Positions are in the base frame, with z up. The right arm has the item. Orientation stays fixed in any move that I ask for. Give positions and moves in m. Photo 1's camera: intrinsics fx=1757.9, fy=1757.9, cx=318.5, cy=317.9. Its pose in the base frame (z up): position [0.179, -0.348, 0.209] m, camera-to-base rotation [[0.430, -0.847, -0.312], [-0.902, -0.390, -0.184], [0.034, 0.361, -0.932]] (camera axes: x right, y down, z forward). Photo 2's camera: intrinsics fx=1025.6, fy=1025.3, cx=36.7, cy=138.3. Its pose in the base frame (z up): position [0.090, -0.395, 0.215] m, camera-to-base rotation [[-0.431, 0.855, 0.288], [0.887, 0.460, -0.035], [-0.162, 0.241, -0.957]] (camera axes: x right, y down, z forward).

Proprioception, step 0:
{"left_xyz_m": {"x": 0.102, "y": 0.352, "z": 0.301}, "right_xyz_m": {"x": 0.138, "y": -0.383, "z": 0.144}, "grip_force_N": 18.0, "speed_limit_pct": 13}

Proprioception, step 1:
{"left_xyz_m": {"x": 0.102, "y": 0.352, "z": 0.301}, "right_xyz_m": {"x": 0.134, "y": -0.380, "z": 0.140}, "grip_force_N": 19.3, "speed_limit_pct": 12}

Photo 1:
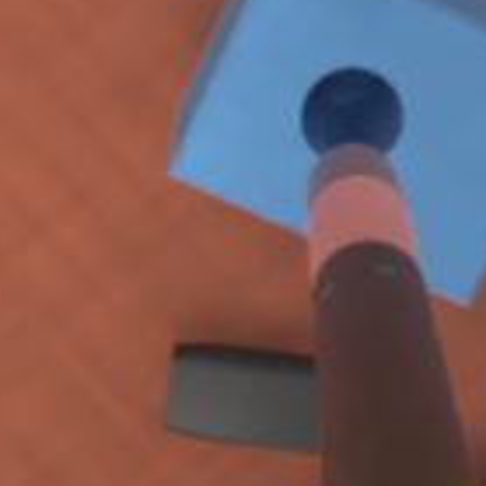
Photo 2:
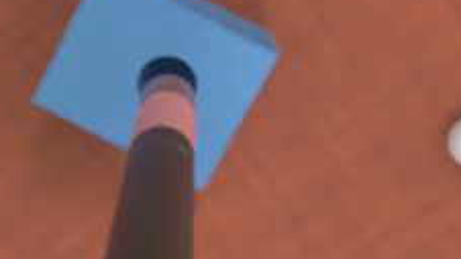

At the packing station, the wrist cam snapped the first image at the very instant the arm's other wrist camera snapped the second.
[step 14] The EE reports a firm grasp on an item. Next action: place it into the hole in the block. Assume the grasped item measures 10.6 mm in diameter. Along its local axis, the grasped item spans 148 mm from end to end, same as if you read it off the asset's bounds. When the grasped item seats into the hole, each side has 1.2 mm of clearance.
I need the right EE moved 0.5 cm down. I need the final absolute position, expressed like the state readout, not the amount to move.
{"x": 0.134, "y": -0.380, "z": 0.135}
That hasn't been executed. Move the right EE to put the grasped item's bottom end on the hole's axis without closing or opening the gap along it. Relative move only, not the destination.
{"x": 0.002, "y": 0.000, "z": 0.000}
